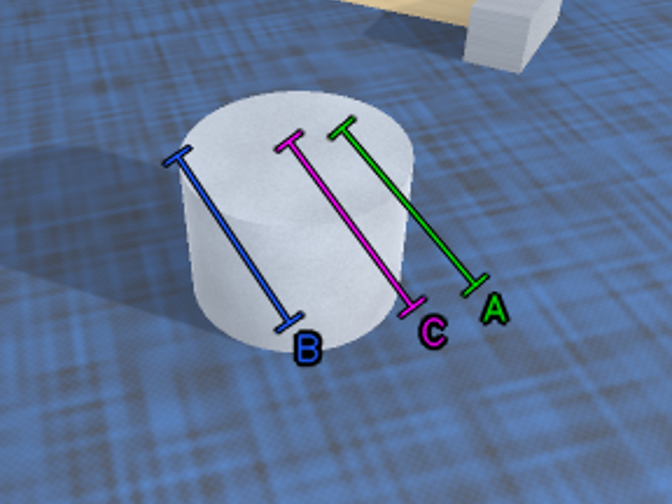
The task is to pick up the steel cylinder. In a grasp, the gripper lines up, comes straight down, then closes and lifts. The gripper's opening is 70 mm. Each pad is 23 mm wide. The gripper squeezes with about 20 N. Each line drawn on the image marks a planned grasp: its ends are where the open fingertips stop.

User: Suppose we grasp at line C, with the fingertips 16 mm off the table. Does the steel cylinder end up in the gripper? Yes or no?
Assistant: Yes
